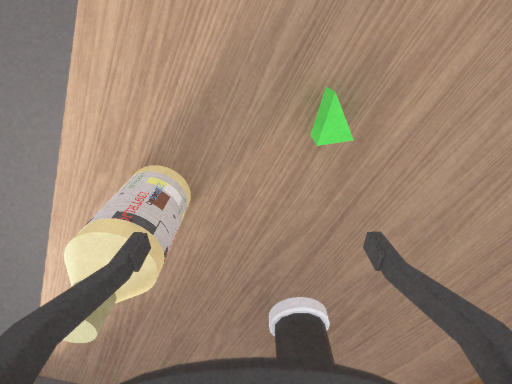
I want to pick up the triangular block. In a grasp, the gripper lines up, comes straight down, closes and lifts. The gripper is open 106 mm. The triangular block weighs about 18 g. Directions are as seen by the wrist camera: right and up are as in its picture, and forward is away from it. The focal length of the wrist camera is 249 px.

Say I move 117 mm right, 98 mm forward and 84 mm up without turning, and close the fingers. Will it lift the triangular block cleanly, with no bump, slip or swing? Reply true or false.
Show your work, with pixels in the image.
Open fingertips: [328, 124] and [448, 123]
Their height above the table: 18 mm
Way in: a finger hits the triangular block at [329, 133].
Answer: false

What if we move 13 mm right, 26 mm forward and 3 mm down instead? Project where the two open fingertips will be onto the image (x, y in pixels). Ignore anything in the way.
[189, 236] and [366, 235]

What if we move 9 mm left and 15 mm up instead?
[131, 209] and [346, 208]

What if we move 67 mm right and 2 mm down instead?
[286, 244] and [501, 243]

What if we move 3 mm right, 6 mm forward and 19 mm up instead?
[160, 200] and [365, 199]
